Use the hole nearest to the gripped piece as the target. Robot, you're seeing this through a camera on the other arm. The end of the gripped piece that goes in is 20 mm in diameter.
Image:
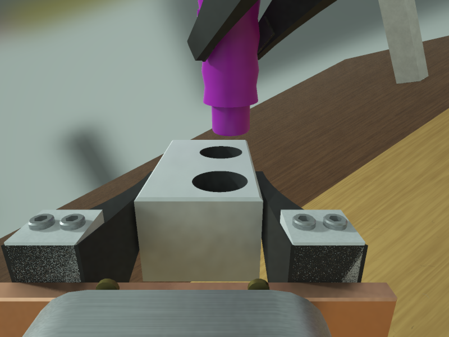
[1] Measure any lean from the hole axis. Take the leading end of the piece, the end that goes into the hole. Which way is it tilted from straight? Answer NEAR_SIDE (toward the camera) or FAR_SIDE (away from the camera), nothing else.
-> FAR_SIDE
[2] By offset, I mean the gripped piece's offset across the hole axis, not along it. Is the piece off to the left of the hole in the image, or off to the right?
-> It's off to the right.
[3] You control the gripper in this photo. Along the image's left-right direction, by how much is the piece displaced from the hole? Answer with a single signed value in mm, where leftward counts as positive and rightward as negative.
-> -5.4 mm
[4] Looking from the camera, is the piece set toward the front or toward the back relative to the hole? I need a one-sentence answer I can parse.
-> It is set toward the back.
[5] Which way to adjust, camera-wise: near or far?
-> Near.
